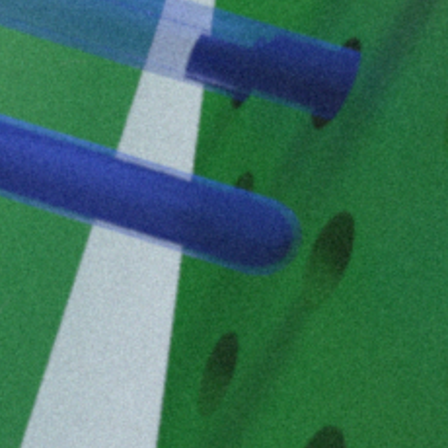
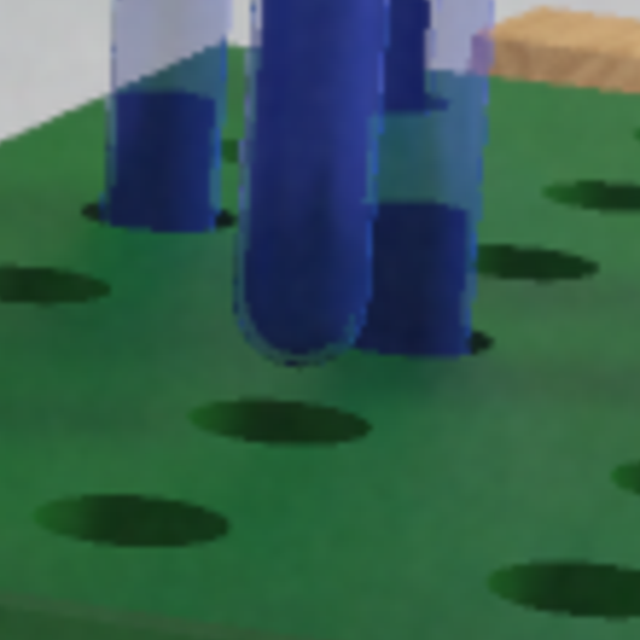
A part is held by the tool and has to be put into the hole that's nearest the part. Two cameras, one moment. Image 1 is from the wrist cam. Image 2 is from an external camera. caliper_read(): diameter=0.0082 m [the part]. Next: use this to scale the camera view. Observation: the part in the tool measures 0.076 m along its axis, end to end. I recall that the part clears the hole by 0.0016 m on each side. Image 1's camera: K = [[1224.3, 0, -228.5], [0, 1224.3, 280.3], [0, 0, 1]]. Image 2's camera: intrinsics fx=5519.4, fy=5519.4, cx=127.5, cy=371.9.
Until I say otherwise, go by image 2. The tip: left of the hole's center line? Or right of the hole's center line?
right

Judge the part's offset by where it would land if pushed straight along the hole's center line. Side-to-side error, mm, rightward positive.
0.8 mm

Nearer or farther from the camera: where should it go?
farther

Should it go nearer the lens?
No

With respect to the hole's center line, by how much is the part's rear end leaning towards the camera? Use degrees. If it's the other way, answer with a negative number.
0

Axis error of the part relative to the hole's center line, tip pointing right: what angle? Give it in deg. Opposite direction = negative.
0
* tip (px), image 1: (296, 248)
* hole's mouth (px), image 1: (326, 261)
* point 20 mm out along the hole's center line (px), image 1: (147, 204)
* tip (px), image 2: (296, 364)
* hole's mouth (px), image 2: (279, 422)
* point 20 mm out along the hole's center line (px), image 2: (301, 100)
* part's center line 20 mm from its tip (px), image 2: (317, 40)
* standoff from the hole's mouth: 3.8 mm
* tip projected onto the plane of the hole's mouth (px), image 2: (291, 425)
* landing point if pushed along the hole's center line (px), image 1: (331, 259)

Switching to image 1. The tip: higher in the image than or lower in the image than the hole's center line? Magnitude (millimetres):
higher, 0.3 mm

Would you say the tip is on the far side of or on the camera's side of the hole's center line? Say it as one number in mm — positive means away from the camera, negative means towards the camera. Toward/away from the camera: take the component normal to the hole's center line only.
-0.9
